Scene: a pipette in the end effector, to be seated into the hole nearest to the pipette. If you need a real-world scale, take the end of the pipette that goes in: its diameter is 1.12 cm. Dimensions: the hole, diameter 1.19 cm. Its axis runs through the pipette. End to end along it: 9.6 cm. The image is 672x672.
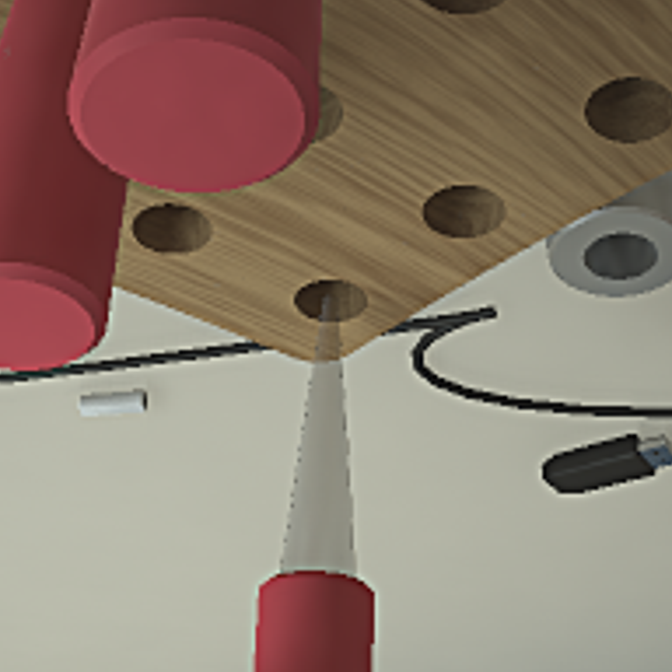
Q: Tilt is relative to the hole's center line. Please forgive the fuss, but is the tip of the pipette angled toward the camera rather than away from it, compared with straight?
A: Yes

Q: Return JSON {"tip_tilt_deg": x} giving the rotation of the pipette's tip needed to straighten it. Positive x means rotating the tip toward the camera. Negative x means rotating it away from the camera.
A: {"tip_tilt_deg": -2}

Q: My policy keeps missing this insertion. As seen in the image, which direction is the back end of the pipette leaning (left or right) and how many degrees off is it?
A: Left, 2 degrees
